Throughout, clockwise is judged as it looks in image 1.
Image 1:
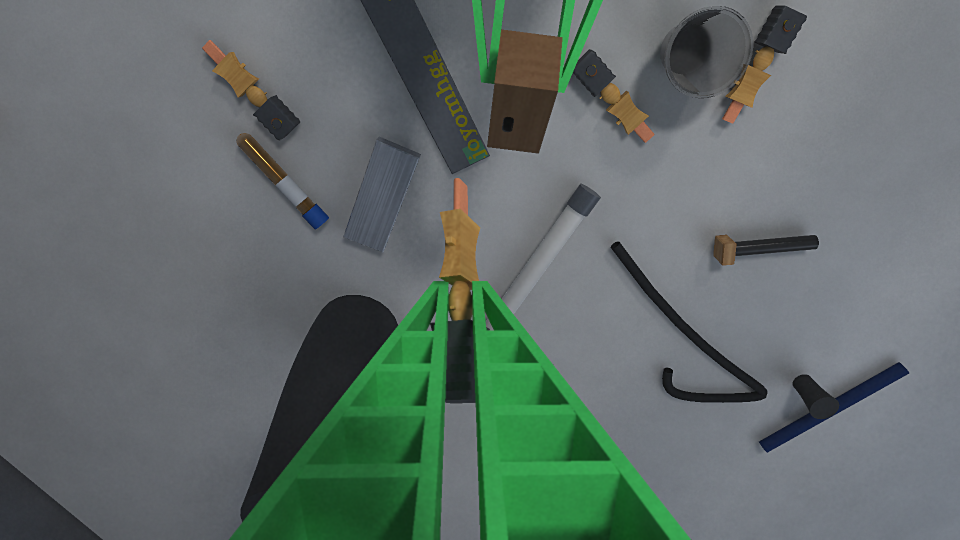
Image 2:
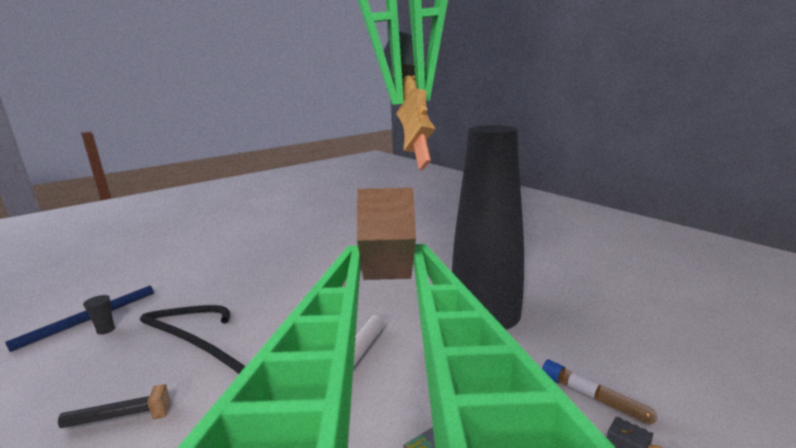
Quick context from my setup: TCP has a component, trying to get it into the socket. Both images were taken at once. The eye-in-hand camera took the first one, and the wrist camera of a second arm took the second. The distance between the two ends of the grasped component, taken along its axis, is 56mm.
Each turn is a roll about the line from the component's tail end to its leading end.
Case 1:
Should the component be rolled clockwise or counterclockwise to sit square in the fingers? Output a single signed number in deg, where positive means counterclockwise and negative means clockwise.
-23
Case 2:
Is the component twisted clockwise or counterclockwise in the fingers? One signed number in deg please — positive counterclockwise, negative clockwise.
+23
